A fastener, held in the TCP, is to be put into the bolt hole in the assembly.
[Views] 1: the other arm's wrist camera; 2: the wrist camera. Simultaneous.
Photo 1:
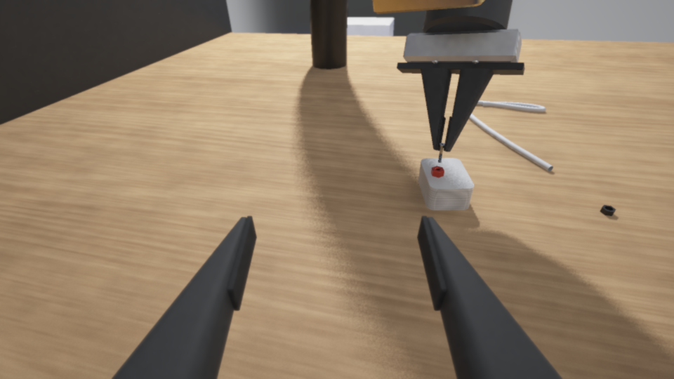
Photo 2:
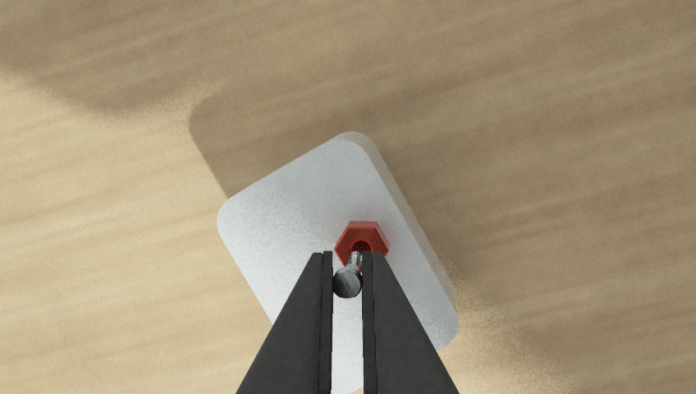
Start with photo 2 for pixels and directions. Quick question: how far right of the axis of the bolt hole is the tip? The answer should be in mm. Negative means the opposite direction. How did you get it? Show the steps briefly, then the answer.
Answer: Tip at (355, 257), bolt hole at (360, 250)
Gap along the axis ≈ 7.8 mm
Pushed straight in, it lands at (359, 248)
Its miss has a component of 2.4 px left
Scale that way ≈ 4.47 px/mm
Offset = 2.4 / 4.47 = 0.5 mm
Final answer: -0.5
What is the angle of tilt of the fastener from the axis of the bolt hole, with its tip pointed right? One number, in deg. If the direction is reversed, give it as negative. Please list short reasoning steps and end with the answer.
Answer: Tip at (355, 257)
10 mm back along its center line: (351, 271)
If it were straight, that would be at (351, 271)
The difference has a component of 0.1 px right
At about 5.07 px/mm, that's 0.1 / 5.07 = 0.0 mm
Its tail end leans asin(0.0 / 10) = 0° that way
Final answer: 0
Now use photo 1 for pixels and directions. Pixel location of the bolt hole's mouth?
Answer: (438, 168)
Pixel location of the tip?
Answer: (439, 162)
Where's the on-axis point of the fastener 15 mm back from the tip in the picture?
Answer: (441, 147)
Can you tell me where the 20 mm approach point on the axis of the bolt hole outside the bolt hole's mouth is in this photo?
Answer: (441, 150)
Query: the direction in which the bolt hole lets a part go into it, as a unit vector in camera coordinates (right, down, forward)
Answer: [0.03, 0.82, 0.57]
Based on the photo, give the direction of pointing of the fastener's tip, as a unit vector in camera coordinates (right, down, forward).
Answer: [0.03, 0.82, 0.57]
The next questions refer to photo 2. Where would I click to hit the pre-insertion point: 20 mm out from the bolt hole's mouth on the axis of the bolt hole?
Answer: (351, 277)
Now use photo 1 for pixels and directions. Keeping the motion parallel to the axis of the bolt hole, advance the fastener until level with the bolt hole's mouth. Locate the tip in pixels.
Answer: (438, 169)
